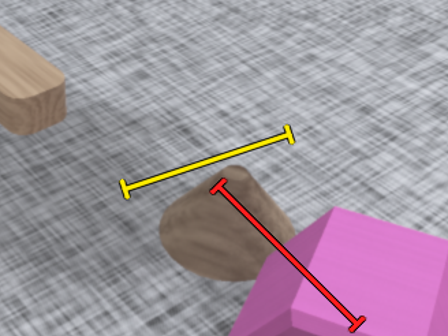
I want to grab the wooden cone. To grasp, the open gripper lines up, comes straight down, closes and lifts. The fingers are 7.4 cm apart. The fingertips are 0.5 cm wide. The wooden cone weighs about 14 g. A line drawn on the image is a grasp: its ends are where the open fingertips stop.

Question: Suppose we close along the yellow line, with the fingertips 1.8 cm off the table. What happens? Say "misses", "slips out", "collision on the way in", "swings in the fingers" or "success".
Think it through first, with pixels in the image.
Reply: Open fingertips: [124, 189] and [289, 134]
Way in: clear.
Between the pads: nothing. They close 0.6 cm to the side of it.
Answer: misses
